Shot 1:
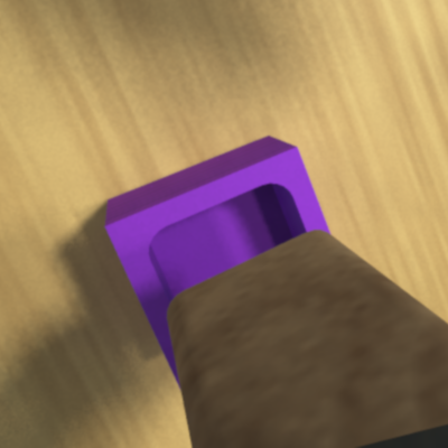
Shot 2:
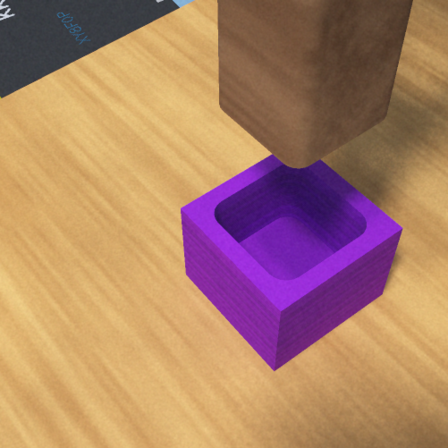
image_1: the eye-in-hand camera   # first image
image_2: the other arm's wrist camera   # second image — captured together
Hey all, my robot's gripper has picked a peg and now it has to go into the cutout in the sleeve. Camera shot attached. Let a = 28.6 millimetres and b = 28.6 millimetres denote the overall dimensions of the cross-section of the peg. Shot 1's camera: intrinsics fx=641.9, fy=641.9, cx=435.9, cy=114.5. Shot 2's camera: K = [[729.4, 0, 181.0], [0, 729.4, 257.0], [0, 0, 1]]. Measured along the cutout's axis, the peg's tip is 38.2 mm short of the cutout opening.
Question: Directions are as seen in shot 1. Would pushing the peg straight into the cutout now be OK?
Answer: Yes. It's lined up and straight, so guide it straight in.
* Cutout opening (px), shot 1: (242, 269)
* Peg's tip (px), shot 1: (279, 335)
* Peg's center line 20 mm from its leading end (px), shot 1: (311, 388)
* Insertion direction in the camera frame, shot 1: [-0.44, -0.05, 0.90]
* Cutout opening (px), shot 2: (289, 218)
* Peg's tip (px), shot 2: (301, 107)
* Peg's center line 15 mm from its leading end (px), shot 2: (307, 53)
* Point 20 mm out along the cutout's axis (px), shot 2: (294, 166)
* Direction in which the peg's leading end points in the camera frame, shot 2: [0.05, 0.59, 0.81]
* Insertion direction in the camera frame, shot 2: [0.05, 0.59, 0.81]
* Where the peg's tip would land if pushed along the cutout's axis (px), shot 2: (290, 216)
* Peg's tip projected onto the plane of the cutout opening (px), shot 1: (240, 272)
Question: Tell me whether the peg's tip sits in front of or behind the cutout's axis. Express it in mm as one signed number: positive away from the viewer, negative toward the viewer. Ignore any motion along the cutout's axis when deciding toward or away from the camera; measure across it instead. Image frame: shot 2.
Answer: 0.7
